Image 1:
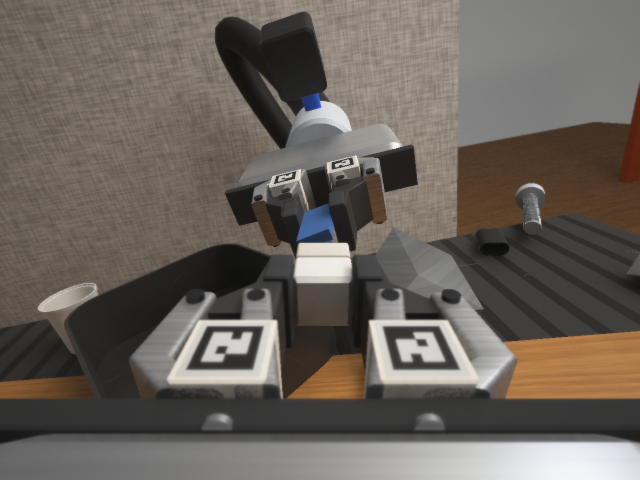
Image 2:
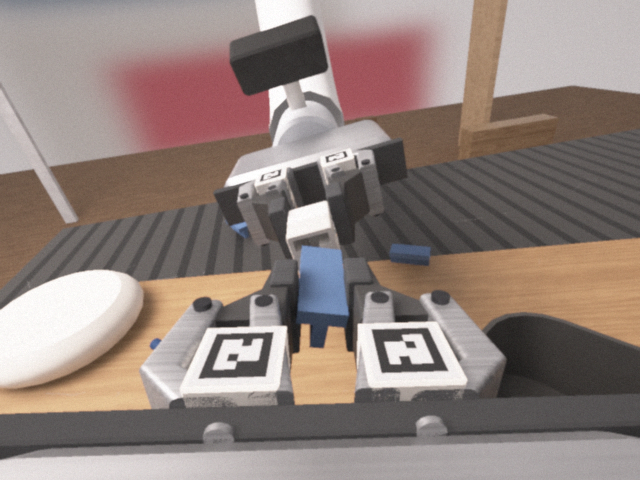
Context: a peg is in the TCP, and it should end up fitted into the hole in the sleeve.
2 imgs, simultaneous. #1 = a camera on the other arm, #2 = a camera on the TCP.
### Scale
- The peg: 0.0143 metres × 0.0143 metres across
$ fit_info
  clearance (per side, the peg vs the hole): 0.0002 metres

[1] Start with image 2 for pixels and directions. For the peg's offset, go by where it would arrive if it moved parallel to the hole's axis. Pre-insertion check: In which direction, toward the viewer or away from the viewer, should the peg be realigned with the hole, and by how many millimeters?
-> Away from the viewer, 1.5 mm
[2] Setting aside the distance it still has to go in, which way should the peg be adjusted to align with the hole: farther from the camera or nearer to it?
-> Farther
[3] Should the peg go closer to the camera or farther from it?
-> Farther
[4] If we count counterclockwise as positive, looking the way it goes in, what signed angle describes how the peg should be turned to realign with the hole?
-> 23.4°
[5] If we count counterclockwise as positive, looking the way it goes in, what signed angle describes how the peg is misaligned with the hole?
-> -23.4°
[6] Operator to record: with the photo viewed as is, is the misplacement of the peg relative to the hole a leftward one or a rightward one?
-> Rightward
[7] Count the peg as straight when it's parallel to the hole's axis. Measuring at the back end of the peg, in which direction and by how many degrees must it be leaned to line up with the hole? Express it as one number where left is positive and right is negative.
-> -2.0°
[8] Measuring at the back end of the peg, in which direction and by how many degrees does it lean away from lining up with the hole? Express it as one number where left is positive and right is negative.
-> +2.0°
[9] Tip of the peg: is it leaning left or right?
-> Right.
